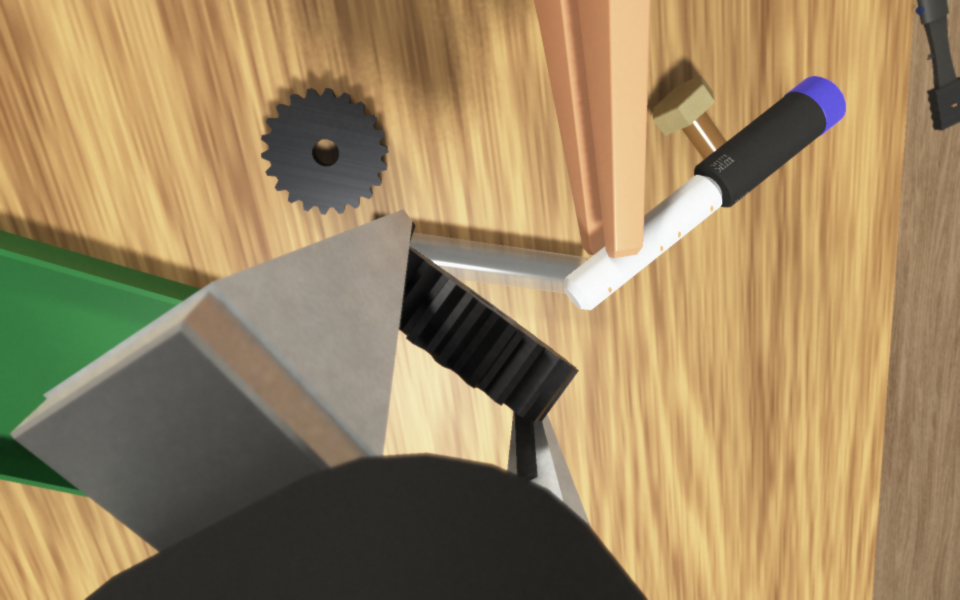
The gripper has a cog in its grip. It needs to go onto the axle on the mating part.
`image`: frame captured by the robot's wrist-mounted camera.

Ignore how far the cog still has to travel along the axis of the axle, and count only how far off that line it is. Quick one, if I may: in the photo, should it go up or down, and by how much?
Down, 11 mm

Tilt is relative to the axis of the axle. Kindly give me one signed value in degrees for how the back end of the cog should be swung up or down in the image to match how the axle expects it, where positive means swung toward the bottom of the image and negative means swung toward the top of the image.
-16°

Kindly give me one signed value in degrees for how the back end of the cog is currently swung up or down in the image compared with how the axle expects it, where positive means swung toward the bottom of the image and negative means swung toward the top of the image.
+16°

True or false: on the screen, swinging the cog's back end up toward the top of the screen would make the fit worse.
False

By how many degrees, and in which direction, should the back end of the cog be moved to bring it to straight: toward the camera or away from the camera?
7°, toward the camera
